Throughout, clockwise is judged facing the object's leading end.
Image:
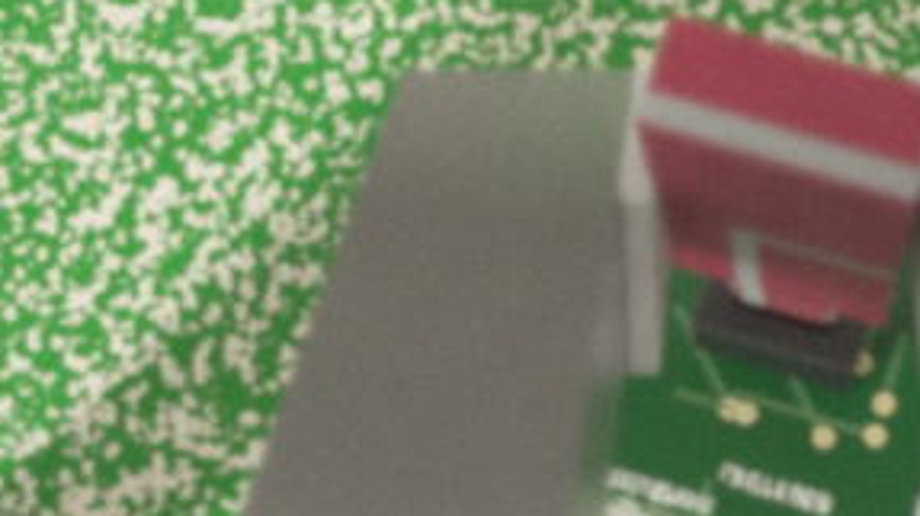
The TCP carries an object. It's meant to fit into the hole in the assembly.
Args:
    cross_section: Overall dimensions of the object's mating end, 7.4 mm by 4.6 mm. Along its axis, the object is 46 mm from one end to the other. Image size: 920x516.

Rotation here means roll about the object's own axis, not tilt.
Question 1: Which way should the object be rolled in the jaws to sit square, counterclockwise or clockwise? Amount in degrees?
16 deg clockwise
